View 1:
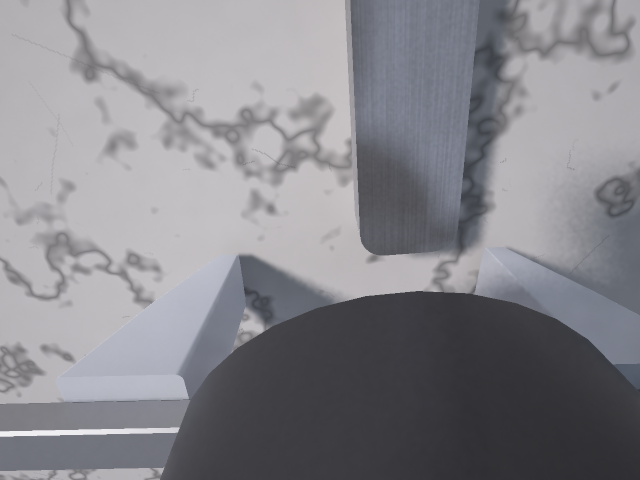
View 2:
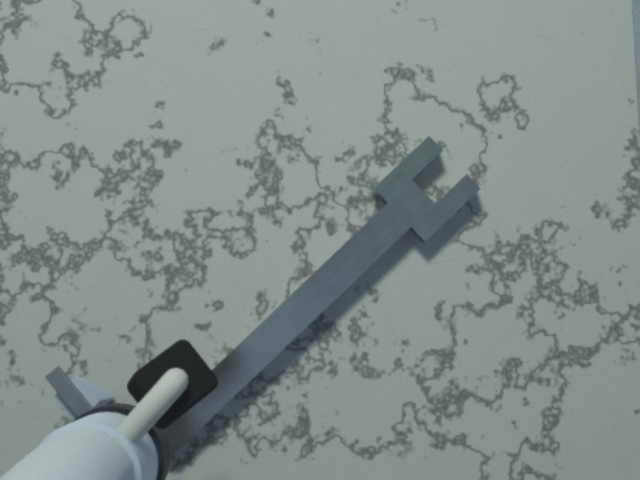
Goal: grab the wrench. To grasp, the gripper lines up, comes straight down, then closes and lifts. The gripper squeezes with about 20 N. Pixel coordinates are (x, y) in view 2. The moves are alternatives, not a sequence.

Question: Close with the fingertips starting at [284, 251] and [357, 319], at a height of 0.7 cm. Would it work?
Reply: Yes

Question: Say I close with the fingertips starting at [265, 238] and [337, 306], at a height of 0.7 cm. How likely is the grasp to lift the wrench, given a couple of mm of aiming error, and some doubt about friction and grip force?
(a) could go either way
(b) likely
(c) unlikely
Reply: b

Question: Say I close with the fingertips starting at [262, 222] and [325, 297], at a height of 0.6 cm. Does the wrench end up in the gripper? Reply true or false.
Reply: false

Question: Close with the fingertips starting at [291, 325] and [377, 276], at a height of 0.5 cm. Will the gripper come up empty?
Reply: Yes.

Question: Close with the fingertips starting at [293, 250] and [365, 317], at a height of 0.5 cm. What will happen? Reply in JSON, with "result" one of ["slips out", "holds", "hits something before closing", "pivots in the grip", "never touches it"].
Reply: {"result": "holds"}

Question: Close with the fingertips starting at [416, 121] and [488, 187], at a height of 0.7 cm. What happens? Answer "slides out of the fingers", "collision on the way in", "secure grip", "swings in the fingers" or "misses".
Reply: swings in the fingers

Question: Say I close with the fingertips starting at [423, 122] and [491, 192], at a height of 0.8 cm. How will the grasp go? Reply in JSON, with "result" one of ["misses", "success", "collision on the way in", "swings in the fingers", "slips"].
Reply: {"result": "swings in the fingers"}

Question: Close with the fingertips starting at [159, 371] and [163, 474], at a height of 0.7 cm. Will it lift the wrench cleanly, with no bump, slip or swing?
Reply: No
